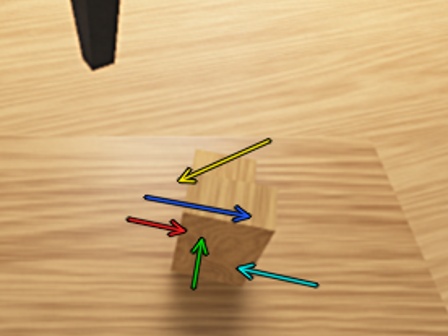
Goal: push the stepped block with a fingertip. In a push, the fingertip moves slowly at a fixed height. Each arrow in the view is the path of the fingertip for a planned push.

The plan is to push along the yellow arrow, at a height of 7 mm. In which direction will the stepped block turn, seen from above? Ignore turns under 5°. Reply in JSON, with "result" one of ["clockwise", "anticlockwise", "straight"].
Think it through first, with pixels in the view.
The push goes from (269, 140) to (180, 180).
In the view, it goes mostly left.
The center of mass is at (218, 222). Projected to the push's height, it's at (213, 239).
The push's line passes above the center of mass.
Pushing left, above the center of mass, turns it counterclockwise.
Answer: {"result": "anticlockwise"}
